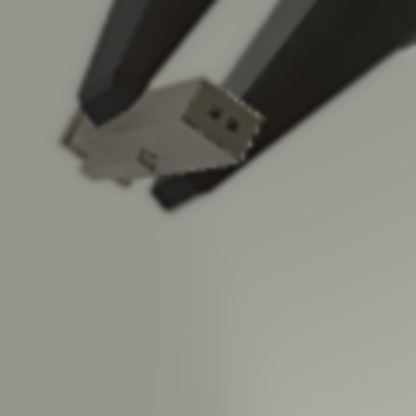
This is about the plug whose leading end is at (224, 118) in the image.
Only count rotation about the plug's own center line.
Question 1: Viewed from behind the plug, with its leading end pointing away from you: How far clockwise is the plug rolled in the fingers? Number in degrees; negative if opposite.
16

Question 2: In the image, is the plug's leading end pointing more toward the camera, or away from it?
toward
